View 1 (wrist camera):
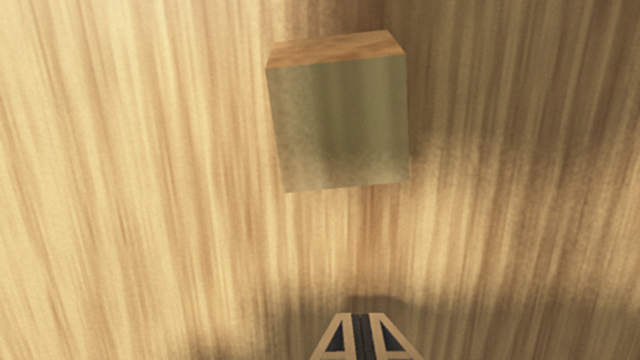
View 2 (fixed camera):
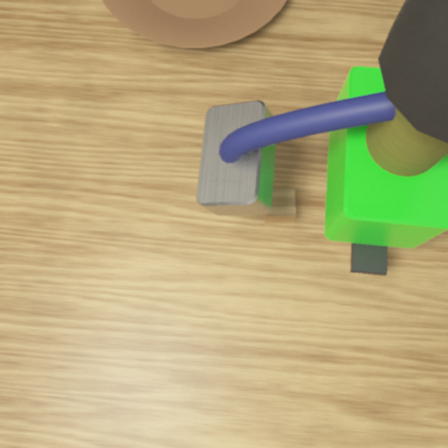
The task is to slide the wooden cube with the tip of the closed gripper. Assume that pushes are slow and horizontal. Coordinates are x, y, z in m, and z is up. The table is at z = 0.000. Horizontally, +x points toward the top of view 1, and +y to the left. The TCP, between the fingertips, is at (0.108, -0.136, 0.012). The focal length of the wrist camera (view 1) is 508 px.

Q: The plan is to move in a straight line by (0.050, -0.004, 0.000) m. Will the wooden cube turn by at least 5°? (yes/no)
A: yes
